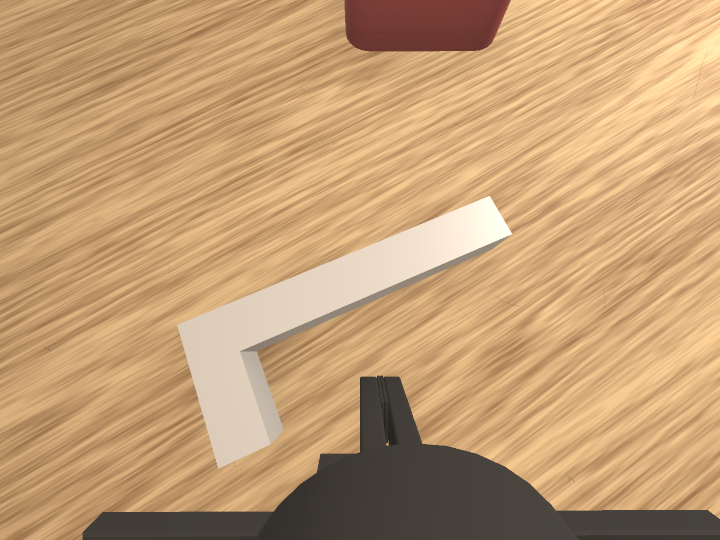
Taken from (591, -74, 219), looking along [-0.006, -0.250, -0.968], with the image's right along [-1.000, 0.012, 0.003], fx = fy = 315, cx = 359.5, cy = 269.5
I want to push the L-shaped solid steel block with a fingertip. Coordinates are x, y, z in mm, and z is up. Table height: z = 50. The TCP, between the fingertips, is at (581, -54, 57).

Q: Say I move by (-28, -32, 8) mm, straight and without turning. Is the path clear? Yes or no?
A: Yes

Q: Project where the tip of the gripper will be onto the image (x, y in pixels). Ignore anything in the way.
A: (437, 323)

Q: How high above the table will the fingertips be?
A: 15 mm

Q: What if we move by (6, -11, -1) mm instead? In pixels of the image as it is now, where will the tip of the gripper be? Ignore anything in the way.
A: (367, 369)

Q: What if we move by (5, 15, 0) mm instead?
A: (369, 427)
